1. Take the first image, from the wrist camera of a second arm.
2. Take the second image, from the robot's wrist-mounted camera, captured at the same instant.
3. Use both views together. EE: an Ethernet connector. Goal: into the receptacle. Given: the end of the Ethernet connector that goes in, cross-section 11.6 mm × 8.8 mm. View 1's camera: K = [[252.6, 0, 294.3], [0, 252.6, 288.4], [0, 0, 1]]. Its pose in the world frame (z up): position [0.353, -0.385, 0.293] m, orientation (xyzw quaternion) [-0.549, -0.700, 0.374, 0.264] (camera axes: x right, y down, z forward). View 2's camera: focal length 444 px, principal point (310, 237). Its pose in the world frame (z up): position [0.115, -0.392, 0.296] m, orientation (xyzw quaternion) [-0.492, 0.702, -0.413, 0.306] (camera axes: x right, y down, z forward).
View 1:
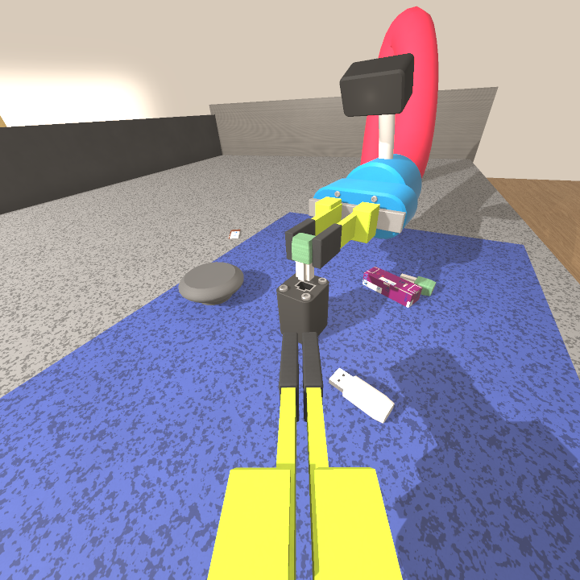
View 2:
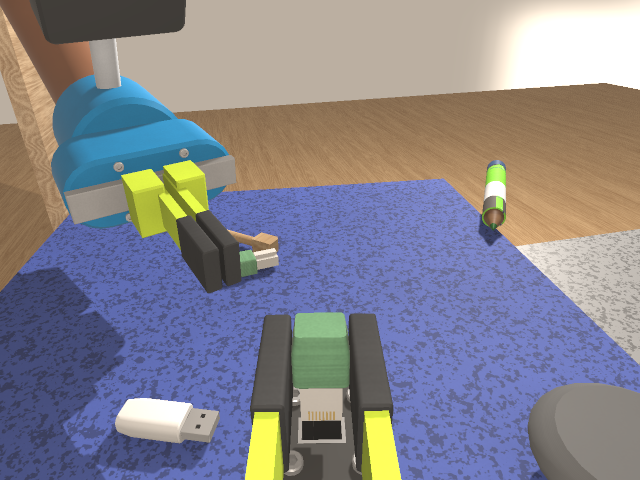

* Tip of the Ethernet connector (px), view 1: (305, 277)
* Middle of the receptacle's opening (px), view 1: (305, 285)
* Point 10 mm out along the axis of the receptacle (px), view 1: (305, 274)
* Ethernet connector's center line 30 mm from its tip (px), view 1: (304, 239)
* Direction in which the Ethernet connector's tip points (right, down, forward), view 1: [0.04, 0.81, 0.58]
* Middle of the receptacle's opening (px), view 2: (321, 429)
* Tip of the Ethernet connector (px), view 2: (321, 411)
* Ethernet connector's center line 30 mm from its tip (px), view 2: (320, 330)
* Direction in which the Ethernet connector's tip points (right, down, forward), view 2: [0.02, 0.88, 0.47]
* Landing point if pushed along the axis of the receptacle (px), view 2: (321, 430)
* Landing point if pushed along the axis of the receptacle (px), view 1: (305, 285)
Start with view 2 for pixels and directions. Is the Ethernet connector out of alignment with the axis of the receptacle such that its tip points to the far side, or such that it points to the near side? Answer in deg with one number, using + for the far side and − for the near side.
0
